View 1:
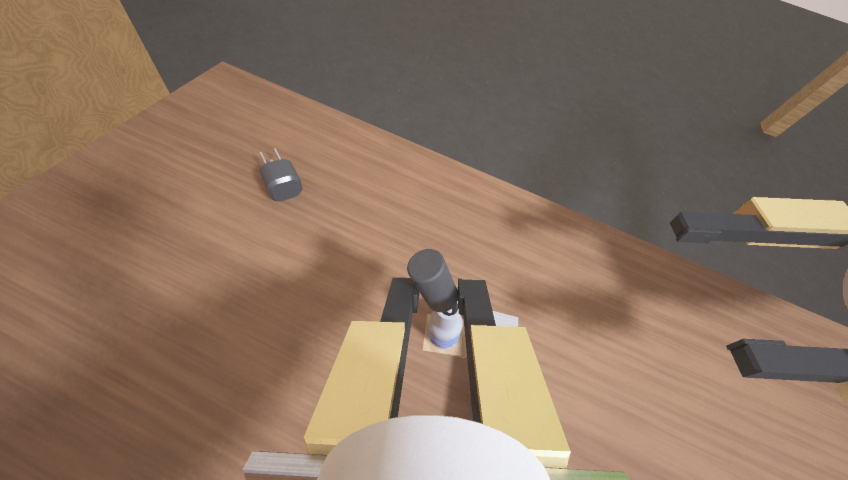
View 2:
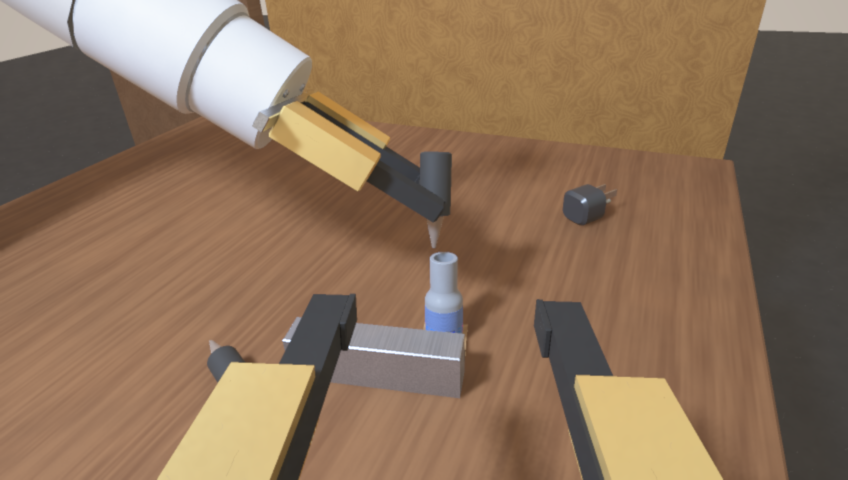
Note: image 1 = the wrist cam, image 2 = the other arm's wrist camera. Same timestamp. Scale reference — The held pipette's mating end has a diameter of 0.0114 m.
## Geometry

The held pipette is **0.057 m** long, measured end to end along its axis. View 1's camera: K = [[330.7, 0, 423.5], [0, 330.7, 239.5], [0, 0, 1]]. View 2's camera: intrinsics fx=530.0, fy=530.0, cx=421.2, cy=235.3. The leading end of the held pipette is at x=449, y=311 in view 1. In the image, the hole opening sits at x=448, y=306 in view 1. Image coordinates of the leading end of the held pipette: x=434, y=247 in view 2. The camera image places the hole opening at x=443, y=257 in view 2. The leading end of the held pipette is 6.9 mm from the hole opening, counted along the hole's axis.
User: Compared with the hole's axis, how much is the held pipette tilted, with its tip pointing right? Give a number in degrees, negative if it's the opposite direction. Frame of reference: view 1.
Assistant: +16.4
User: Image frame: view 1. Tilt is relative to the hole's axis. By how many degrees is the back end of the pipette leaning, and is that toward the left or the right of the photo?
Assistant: 16.4°, toward the left.
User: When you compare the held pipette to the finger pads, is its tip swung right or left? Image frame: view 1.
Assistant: Right
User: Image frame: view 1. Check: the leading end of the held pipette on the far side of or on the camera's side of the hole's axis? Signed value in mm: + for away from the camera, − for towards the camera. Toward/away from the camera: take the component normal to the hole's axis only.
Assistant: -6
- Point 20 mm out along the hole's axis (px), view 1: x=451, y=293
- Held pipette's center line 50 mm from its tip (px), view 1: x=429, y=271
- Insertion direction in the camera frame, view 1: [-0.01, 0.55, 0.83]
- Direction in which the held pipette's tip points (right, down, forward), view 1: [0.27, 0.56, 0.78]
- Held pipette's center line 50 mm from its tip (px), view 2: x=435, y=164
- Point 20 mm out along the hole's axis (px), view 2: x=443, y=227
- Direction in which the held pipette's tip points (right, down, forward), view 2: [-0.02, 0.99, 0.12]
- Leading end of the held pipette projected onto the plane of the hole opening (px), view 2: x=434, y=257
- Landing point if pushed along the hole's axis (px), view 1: x=449, y=315
